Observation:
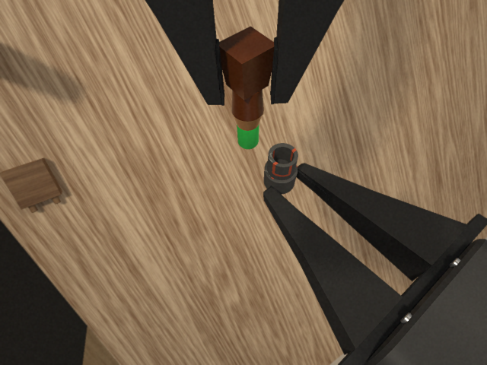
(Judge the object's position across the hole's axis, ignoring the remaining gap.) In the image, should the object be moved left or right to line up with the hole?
Right

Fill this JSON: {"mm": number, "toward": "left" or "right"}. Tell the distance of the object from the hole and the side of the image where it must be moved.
{"mm": 18.8, "toward": "right"}

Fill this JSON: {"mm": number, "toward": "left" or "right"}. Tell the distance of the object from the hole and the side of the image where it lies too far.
{"mm": 18.8, "toward": "left"}

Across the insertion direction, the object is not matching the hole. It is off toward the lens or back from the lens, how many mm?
Back from the lens, 3.8 mm.
